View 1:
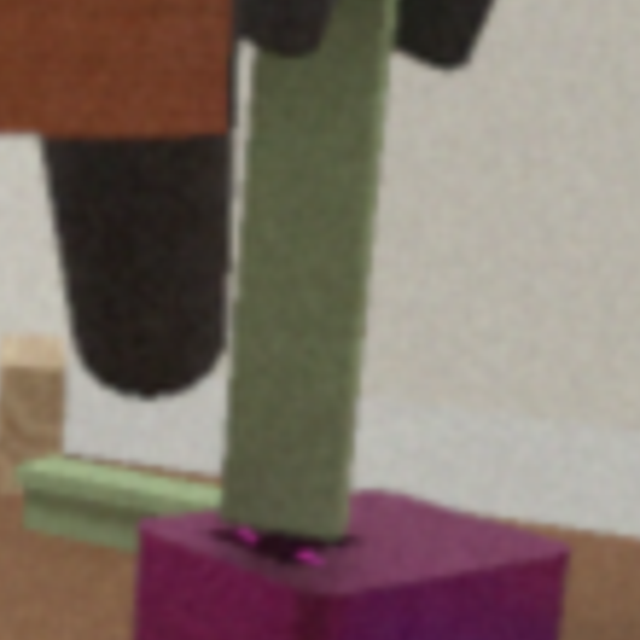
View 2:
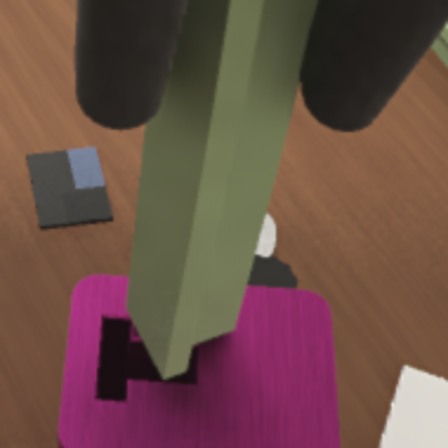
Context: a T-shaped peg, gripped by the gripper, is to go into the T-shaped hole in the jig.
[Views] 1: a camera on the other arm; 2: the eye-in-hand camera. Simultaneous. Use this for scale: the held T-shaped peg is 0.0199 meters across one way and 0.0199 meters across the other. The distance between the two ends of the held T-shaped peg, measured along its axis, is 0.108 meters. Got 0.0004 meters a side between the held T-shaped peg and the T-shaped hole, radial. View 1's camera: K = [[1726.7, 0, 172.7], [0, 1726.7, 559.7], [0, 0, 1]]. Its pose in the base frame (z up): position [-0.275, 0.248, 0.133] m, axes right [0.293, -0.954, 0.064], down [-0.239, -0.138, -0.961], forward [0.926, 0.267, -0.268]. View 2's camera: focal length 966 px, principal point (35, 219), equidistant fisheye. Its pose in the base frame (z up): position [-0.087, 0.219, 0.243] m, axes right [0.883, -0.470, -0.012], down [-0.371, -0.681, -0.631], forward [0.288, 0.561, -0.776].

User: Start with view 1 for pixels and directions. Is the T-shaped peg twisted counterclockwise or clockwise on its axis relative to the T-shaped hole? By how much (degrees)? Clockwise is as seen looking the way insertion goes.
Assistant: counterclockwise, 27°
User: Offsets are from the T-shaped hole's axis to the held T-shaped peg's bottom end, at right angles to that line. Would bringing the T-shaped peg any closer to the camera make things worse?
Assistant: No
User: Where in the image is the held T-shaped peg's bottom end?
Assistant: (297, 520)
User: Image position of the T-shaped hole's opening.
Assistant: (295, 541)
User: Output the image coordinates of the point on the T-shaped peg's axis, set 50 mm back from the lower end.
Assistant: (324, 209)
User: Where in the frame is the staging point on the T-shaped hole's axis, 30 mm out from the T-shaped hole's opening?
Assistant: (311, 351)
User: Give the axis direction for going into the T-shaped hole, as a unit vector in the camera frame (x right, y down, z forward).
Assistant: [-0.06, 0.96, 0.27]
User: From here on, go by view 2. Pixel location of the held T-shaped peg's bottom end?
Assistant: (184, 330)
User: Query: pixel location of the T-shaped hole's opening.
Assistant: (148, 359)
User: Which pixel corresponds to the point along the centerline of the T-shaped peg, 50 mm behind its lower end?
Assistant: (215, 178)
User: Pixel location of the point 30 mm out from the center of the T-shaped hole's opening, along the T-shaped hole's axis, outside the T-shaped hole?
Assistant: (161, 278)
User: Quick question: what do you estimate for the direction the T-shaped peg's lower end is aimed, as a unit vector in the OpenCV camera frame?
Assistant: [0.01, 0.63, 0.78]
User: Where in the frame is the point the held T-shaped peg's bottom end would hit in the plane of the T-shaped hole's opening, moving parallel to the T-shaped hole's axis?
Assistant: (184, 331)
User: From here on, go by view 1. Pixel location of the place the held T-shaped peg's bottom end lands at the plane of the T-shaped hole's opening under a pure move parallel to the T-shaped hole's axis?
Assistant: (297, 524)
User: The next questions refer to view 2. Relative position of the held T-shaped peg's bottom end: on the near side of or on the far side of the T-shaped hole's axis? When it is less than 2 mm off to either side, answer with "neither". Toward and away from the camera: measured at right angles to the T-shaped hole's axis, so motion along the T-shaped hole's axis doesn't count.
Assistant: far side
